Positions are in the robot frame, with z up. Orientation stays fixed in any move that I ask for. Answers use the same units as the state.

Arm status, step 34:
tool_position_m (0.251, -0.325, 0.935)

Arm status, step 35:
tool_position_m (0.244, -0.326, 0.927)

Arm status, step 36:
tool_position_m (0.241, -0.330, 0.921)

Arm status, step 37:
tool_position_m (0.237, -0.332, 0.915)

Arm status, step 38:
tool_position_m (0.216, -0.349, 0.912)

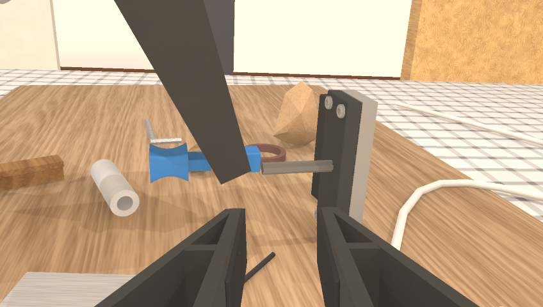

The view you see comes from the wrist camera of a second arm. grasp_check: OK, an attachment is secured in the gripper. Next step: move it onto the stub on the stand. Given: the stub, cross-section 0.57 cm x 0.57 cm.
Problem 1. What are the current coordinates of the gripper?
(0.216, -0.349, 0.912)
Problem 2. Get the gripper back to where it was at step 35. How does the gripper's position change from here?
(0.028, 0.023, 0.015)
